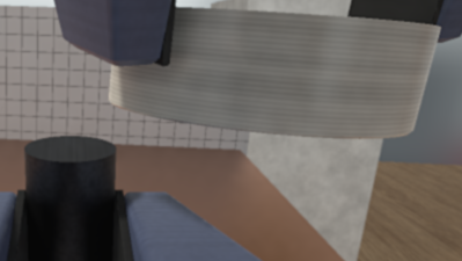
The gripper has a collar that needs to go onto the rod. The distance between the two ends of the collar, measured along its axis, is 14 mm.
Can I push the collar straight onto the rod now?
No. Tilt the collar's rear end 3° left and 6° to the near side, pivoting on its leading end. Shift the collar 27.1 mm left and 15.3 mm to the near side. Then slide it straight on.
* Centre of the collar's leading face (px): [251, 111]
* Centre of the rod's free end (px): [70, 147]
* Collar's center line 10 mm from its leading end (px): [263, 45]
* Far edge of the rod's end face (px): [77, 135]
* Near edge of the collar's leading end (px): [275, 134]
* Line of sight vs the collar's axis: 84°
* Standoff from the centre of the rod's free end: 2.8 mm
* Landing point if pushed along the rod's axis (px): [249, 128]
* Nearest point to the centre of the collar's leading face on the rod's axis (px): [70, 129]
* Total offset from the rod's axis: 31.1 mm
